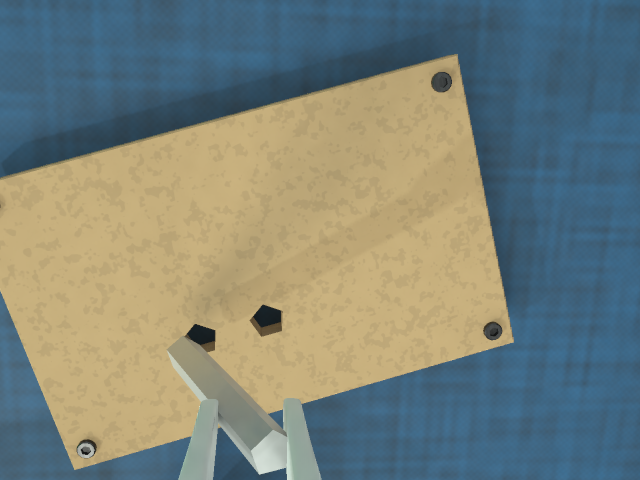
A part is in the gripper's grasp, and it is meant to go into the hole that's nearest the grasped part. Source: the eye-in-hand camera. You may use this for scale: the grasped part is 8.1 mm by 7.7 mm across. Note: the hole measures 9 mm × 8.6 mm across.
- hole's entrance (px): [200, 340]
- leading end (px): [183, 352]
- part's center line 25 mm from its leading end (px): [217, 390]
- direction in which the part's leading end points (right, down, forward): [-0.47, -0.17, 0.86]
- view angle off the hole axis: 23°
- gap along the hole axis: 9.6 mm
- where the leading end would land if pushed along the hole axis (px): [186, 337]
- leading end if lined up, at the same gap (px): [197, 355]
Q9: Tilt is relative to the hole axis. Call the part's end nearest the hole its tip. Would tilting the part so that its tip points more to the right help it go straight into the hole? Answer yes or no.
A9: yes
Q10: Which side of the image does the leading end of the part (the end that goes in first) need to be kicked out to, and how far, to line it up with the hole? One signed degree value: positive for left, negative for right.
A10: -21°
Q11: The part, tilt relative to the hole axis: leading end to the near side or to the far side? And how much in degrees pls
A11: 8° to the far side
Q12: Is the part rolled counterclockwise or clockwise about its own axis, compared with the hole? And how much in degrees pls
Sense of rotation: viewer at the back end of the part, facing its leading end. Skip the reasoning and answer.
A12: 17° clockwise
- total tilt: 22°
